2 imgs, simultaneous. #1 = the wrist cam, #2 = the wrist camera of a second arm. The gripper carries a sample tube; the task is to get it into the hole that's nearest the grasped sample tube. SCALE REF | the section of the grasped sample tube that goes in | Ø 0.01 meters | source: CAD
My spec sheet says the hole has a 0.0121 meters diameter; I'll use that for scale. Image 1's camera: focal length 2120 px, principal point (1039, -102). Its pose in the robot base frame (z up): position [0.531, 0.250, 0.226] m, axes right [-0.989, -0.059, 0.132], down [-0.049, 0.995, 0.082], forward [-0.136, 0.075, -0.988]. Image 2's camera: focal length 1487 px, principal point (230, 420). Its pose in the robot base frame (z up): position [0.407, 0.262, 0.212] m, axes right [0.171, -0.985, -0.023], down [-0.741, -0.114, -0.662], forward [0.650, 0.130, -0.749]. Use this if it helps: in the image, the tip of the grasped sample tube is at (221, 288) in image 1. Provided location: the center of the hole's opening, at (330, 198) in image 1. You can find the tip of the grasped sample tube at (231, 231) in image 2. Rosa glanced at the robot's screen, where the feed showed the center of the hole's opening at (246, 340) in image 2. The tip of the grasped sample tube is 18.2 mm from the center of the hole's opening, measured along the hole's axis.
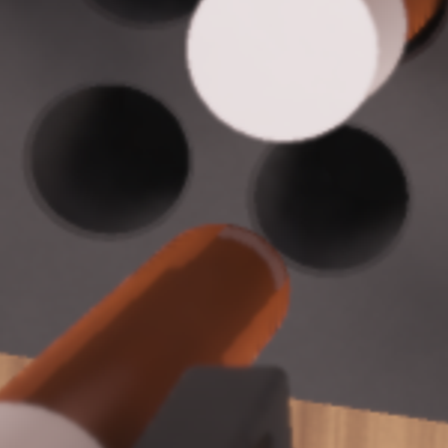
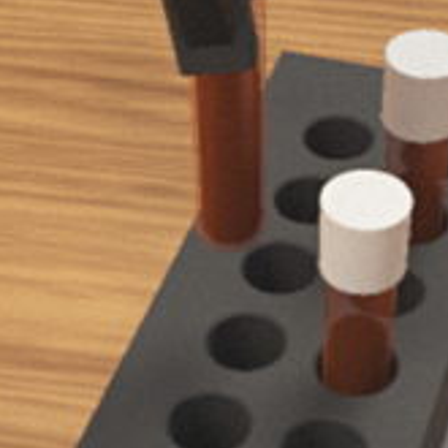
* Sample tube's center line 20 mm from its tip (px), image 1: (143, 369)
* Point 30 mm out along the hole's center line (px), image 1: (241, 298)
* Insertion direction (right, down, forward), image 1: [-0.13, -0.08, 0.99]
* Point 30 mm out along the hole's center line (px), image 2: (242, 187)
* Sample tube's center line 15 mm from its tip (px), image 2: (229, 149)
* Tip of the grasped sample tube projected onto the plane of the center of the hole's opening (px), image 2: (233, 320)
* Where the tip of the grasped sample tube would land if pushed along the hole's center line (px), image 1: (277, 228)

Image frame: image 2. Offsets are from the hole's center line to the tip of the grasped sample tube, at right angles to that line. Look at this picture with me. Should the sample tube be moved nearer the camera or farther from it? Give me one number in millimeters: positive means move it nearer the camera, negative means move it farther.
+4.4 mm

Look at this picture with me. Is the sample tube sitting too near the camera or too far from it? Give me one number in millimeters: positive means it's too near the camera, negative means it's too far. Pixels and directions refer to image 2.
-4.4 mm
